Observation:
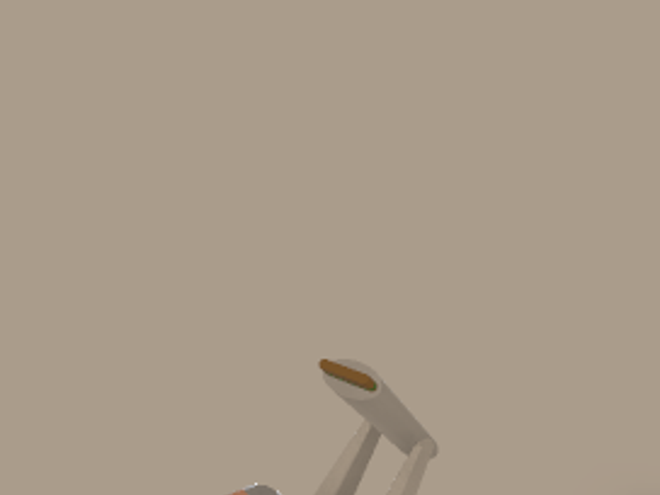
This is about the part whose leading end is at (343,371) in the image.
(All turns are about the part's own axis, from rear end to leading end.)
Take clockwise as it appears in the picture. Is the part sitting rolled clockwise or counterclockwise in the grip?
Counterclockwise

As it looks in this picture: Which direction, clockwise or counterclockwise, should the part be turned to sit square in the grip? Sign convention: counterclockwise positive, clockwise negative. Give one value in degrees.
-19

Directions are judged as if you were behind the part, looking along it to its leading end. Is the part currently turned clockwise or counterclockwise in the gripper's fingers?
Clockwise

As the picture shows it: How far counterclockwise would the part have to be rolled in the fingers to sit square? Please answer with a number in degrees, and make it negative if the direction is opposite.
-19
